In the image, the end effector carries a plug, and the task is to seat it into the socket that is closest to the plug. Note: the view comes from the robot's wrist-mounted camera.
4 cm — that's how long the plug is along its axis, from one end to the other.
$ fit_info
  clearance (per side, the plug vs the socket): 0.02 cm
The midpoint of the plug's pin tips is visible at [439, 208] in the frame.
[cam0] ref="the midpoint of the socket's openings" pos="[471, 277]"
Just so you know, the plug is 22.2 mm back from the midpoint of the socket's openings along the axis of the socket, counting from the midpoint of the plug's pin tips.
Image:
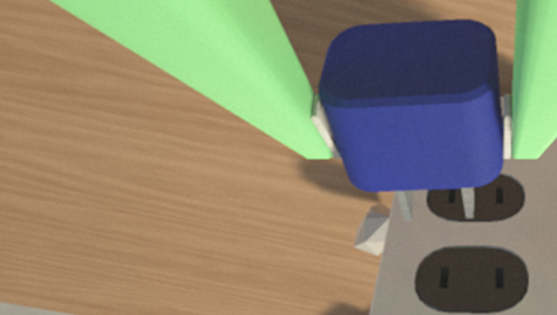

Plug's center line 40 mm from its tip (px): [408, 57]
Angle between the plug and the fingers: 21 degrees
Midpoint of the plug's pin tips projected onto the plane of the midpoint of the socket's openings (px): [444, 281]
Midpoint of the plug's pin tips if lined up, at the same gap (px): [469, 204]
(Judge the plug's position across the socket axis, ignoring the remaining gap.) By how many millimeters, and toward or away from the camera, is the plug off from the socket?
0.8 mm toward the camera.
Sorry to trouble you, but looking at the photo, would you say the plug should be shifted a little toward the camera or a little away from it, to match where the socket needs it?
away
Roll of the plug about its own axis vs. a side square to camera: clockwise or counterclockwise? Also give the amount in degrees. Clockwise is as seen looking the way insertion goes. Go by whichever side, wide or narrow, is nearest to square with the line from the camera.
Clockwise, 12 degrees
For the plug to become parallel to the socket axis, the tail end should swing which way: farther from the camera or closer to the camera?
Farther
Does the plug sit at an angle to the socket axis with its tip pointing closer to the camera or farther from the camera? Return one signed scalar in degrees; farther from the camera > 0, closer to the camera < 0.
11
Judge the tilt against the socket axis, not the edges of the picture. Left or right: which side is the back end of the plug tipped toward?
Left
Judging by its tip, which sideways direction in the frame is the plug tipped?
Right
